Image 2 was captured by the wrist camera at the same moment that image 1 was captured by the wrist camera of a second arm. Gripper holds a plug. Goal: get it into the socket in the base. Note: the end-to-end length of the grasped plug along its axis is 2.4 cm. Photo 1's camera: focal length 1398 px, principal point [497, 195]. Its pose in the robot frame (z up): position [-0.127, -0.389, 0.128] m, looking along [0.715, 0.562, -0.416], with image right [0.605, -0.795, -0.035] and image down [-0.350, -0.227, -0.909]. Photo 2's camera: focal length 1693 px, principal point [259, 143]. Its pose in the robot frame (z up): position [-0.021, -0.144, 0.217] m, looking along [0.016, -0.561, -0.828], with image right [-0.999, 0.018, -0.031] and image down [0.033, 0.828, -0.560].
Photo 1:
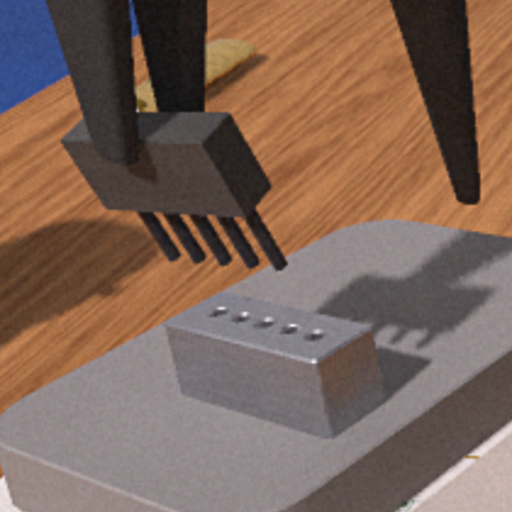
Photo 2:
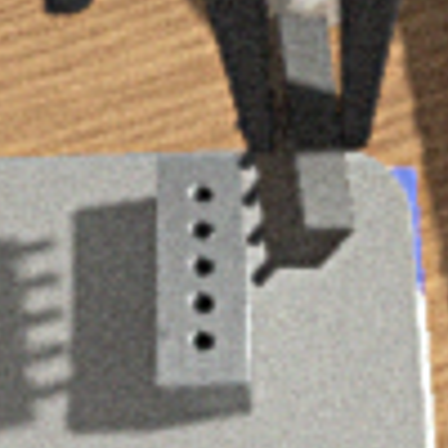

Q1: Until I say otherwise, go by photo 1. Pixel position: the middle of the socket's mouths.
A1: [265, 323]
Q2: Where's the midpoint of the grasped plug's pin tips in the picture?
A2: [226, 261]
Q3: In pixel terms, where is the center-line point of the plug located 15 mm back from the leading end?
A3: [173, 177]
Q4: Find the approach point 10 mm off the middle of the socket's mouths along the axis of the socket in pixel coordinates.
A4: [251, 259]
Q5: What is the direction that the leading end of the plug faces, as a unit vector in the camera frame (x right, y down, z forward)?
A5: [0.35, 0.76, 0.55]
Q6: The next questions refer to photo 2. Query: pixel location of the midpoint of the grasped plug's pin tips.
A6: [249, 200]
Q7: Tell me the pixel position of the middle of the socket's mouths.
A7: [202, 265]
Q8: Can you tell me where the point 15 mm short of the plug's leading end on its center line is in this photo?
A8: [290, 150]
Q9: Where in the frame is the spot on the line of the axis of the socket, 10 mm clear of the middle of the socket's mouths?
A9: [197, 233]
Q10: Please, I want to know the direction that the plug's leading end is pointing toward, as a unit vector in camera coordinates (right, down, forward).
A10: [-0.32, 0.42, 0.85]
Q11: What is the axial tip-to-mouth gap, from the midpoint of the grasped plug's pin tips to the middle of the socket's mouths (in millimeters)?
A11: 12.9
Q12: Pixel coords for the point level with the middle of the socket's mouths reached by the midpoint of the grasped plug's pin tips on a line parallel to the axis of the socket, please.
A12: [253, 243]
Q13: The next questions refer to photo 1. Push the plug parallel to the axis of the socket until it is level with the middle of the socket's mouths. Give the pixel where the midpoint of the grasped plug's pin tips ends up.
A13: [244, 346]
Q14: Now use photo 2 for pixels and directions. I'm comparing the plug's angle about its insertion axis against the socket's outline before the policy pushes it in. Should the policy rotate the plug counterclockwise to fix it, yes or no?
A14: No.
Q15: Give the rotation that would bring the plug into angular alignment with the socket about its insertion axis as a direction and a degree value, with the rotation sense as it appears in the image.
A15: clockwise 5 deg
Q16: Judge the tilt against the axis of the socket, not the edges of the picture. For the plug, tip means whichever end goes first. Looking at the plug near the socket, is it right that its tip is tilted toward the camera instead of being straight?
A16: No
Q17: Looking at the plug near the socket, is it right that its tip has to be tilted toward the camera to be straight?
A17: Yes
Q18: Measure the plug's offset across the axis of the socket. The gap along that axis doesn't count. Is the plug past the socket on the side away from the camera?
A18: Yes
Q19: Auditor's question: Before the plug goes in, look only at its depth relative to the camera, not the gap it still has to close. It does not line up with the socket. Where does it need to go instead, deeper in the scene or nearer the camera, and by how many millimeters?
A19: Nearer the camera, 2.2 mm
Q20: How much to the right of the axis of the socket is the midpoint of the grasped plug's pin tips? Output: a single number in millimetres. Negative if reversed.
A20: 6.8
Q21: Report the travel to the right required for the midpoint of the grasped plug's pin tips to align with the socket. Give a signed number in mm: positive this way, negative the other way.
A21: -6.8
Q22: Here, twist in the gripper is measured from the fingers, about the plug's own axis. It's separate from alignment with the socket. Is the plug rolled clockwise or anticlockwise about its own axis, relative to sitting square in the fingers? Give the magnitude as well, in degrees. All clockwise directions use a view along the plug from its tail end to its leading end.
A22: 5° anticlockwise
